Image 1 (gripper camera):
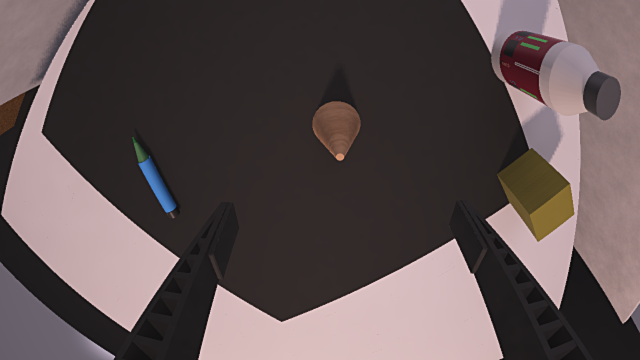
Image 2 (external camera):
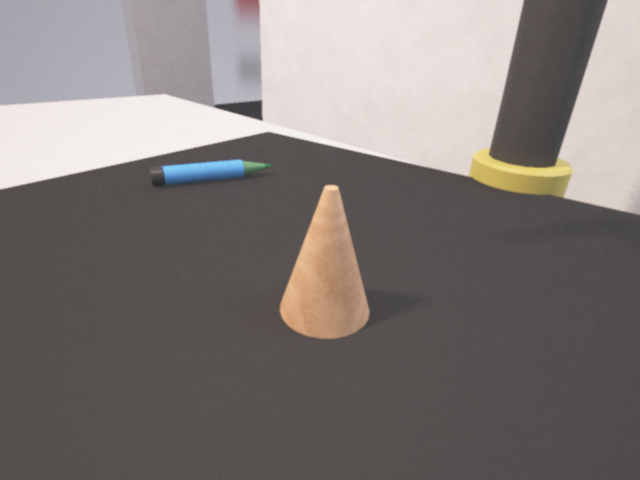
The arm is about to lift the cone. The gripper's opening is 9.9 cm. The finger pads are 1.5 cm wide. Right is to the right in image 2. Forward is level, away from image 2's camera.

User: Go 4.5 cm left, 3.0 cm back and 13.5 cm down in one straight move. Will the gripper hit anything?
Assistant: No
